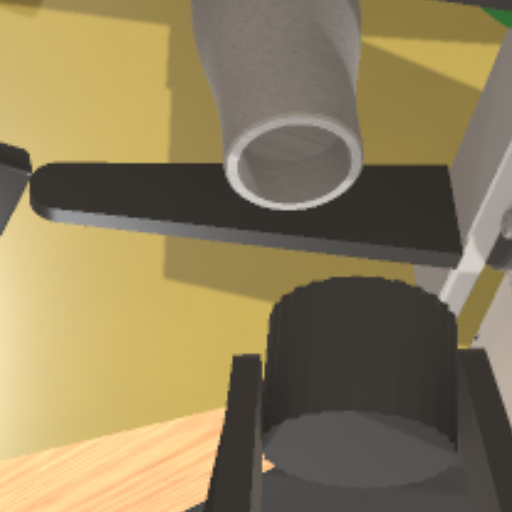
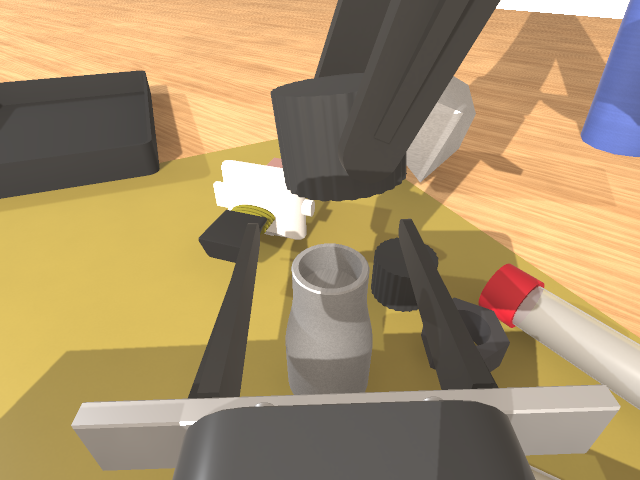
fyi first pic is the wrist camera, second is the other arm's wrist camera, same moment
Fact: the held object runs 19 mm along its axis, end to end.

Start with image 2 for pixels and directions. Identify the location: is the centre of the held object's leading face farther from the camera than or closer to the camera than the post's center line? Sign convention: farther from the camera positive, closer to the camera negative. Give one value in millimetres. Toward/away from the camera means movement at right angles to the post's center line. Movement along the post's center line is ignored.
-6
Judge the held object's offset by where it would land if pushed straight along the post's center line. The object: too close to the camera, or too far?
Too close
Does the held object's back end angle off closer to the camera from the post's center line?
no
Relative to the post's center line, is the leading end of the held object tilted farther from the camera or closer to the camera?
closer
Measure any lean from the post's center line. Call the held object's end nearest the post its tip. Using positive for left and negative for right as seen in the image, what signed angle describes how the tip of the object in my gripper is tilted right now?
-7°
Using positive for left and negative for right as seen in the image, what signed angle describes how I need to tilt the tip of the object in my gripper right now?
7°
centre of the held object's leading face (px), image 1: (362, 325)
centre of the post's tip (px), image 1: (294, 165)
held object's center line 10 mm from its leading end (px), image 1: (360, 389)
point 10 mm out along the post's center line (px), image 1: (300, 215)
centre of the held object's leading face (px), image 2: (345, 176)
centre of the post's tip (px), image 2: (330, 266)
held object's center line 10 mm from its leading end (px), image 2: (341, 131)
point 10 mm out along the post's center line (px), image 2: (331, 237)
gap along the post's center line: 32 mm
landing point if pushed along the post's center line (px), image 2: (340, 281)
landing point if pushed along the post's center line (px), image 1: (337, 156)
